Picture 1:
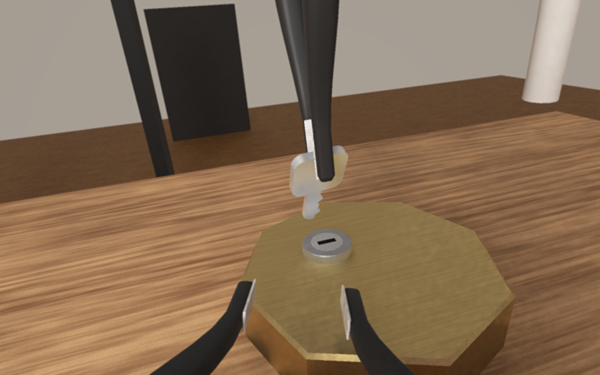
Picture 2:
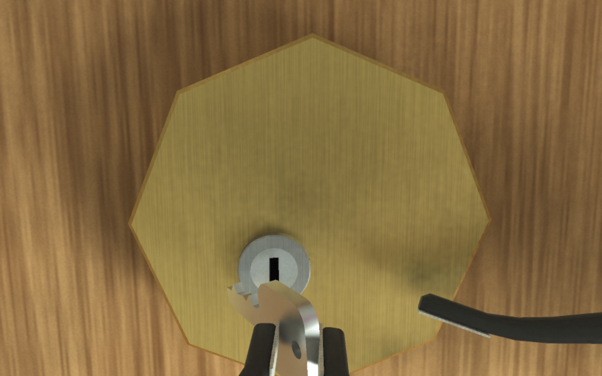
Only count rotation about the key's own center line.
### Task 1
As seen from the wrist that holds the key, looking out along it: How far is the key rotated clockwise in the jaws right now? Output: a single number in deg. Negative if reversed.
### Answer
-9

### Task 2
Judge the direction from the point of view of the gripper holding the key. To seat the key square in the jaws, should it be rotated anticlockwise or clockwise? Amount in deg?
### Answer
Clockwise, 9°

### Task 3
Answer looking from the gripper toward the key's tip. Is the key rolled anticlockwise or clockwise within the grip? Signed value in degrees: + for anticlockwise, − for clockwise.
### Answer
+9
